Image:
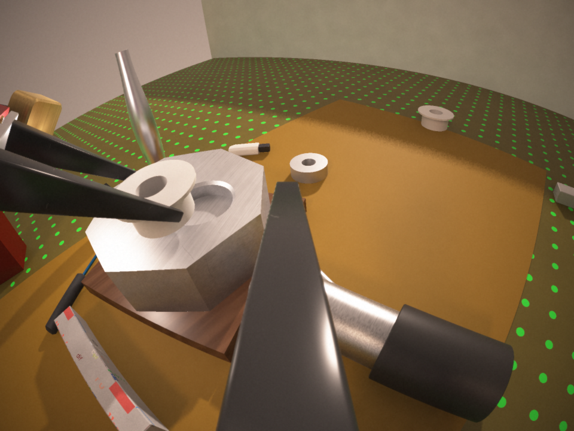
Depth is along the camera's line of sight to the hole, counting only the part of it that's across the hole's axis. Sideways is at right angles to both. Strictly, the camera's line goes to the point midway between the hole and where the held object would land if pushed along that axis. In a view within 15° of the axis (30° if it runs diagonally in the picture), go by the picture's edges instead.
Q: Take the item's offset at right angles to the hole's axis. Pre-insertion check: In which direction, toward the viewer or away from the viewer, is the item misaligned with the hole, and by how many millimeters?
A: Toward the viewer, 12.2 mm
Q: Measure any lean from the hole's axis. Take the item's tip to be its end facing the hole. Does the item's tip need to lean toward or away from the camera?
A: It needs to lean toward the camera.
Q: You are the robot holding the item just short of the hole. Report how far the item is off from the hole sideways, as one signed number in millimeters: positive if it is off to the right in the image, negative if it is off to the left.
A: -23.1 mm
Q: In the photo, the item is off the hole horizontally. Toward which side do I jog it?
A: The right side
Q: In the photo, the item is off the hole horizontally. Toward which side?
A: The left side
